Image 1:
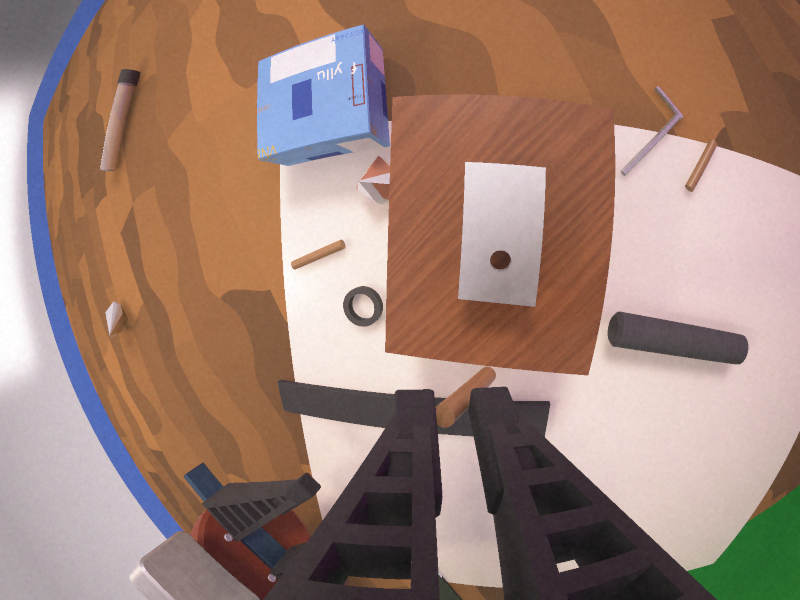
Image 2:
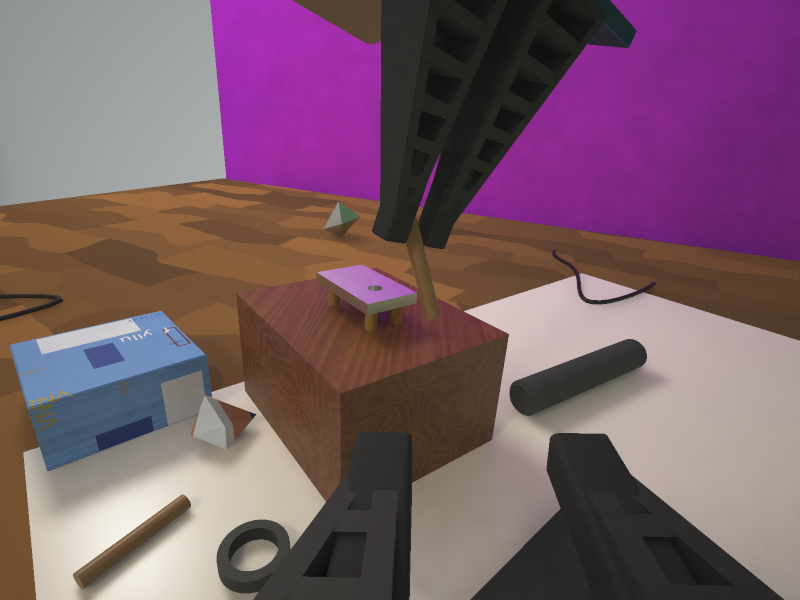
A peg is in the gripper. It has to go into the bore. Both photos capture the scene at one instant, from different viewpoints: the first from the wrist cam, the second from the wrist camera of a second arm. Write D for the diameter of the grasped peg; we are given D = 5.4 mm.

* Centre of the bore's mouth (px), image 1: (500, 261)
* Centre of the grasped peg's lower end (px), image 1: (487, 375)
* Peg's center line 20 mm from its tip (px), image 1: (465, 395)
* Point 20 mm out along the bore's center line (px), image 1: (503, 271)
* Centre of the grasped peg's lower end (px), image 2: (432, 315)
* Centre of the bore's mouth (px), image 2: (375, 288)
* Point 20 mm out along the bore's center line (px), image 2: (376, 238)
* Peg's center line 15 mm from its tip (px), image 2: (422, 275)
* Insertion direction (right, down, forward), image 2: [-0.05, 0.92, 0.38]
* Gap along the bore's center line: 2 mm
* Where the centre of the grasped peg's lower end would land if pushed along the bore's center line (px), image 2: (432, 320)
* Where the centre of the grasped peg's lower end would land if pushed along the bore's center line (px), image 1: (487, 372)

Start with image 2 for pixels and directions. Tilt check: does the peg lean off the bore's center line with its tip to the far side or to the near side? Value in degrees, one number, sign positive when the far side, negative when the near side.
3

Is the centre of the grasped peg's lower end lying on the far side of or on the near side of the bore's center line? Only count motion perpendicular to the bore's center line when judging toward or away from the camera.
Near side

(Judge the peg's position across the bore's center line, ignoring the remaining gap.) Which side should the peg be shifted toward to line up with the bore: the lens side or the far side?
the far side

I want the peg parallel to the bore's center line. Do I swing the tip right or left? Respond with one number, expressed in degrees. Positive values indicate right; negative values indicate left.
-17
